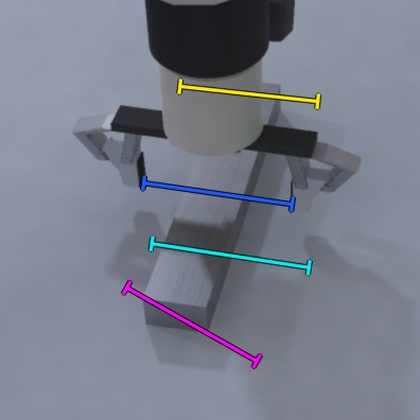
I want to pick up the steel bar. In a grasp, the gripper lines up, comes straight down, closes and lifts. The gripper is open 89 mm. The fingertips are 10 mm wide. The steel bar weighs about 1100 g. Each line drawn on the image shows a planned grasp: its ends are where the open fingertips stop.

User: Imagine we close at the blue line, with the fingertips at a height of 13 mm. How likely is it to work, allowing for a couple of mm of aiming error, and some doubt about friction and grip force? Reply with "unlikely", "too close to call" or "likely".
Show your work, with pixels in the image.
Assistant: Open fingertips: (143, 182) and (292, 204)
Way in: clear.
The fingers overlap it by 7 mm from their tips.
Width at the pads: 33 mm
Once gripped, the pads press on it head-on.
Weight: about 1100 g
Center of mass: (218, 194), 3 mm horizontally from the middle of where it's gripped
The pads can hold that.
Answer: likely
